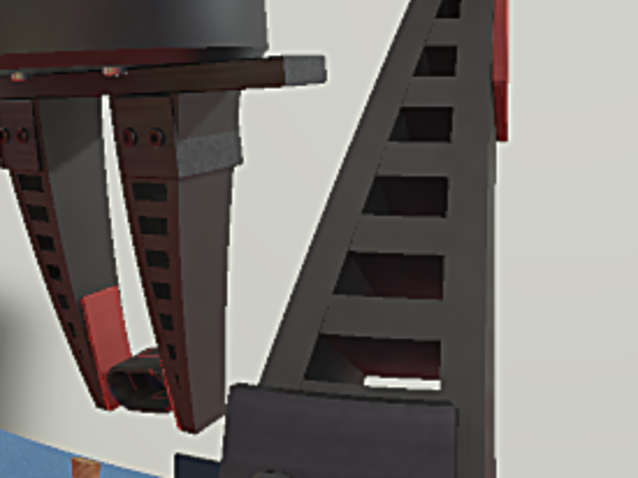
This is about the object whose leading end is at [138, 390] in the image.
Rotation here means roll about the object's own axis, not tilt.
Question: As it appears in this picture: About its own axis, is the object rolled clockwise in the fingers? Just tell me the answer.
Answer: No
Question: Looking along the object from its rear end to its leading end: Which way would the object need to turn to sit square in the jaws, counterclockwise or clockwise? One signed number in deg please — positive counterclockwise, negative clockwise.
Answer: 9
